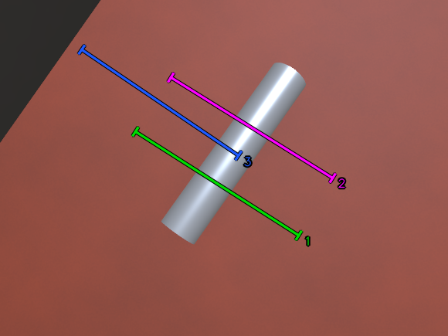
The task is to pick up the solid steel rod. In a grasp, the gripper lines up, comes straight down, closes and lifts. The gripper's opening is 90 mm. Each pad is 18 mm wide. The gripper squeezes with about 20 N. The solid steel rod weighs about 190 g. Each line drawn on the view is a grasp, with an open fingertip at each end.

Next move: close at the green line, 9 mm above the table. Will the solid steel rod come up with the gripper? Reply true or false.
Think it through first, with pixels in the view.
Open fingertips: (135, 131) and (298, 235)
Way in: clear.
The fingers overlap it by 10 mm from their tips.
Width at the pads: 18 mm
Once gripped, the pads press on it head-on.
Weight: about 190 g
Center of mass: (234, 152), 16 mm horizontally from the middle of where it's gripped
The pads can hold that.
Answer: true
